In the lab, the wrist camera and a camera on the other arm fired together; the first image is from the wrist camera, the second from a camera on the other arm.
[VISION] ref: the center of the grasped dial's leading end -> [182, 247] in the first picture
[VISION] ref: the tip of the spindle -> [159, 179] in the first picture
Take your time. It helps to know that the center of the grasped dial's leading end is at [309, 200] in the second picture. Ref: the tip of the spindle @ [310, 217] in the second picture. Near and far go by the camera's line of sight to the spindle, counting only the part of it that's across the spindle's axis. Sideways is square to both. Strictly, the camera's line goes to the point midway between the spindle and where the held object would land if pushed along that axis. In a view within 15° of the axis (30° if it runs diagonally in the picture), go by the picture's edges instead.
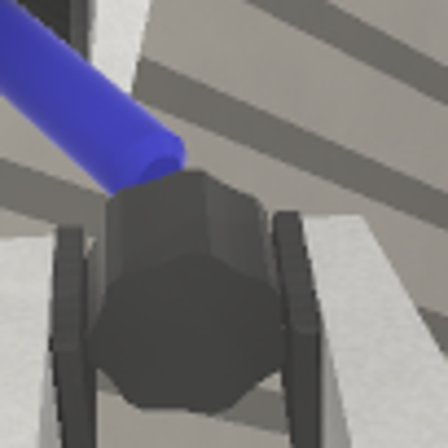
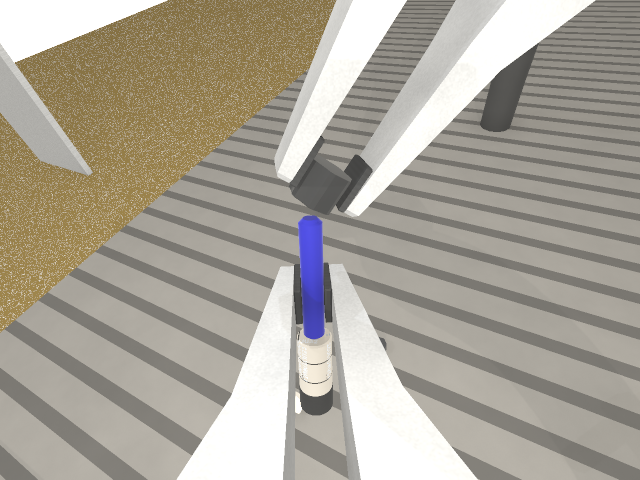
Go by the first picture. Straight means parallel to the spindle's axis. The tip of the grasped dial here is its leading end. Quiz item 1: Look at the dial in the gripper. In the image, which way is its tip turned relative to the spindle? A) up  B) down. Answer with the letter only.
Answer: A
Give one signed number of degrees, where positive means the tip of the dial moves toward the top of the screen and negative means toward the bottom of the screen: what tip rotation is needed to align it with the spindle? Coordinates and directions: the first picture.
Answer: -22
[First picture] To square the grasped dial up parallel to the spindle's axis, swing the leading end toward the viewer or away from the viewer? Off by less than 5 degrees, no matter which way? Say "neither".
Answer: toward
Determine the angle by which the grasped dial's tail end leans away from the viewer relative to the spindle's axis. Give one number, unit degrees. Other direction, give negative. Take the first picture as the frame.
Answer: -26
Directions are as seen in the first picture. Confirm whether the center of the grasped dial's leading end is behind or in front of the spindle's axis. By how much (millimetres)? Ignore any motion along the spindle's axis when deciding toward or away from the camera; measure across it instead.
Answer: behind, 3.2 mm
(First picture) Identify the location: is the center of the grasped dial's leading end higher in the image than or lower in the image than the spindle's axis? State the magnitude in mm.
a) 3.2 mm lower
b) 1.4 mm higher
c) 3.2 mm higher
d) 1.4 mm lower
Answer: a
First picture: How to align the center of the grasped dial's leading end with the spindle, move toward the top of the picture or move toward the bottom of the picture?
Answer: up
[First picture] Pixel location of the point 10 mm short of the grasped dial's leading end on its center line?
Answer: [186, 313]
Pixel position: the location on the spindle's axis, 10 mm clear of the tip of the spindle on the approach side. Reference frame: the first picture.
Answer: [225, 237]
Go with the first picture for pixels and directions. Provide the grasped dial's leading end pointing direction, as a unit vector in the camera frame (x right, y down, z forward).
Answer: [-0.05, -0.50, 0.86]
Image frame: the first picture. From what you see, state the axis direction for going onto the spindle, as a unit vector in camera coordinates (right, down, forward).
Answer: [-0.59, -0.49, 0.64]
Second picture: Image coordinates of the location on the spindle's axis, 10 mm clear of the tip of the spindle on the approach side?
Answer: [309, 188]
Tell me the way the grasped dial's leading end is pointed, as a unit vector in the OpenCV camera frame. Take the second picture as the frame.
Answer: [-0.53, 0.77, 0.34]
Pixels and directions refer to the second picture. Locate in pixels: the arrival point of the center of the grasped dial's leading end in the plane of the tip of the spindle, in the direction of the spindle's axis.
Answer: [310, 213]
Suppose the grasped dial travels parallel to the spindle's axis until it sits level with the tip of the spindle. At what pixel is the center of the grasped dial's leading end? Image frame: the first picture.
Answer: [153, 221]
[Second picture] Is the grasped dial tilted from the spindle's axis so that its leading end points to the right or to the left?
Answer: left
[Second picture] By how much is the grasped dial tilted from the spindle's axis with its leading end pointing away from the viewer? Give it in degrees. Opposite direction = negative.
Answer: 2
